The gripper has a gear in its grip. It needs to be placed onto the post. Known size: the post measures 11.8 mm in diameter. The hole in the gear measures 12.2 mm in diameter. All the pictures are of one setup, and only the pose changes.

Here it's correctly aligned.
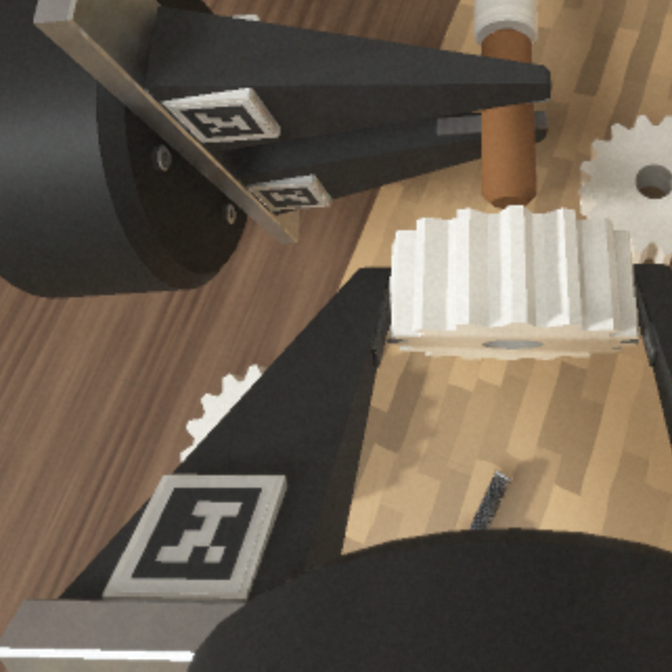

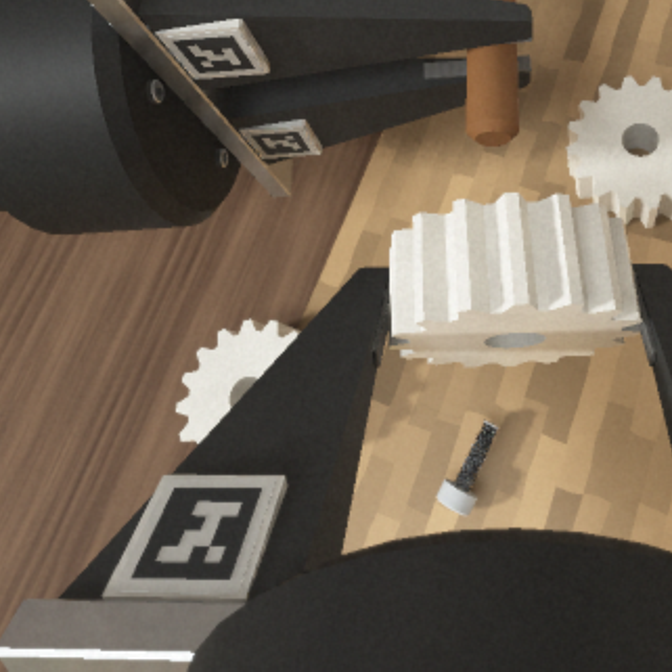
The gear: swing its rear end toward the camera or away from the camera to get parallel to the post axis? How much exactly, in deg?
away, 5°
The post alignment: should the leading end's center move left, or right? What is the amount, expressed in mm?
left, 2.6 mm
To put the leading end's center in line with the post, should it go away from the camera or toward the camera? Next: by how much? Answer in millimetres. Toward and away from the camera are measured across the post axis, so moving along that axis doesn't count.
toward, 1.6 mm
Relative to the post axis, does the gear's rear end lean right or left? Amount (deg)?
right, 4°
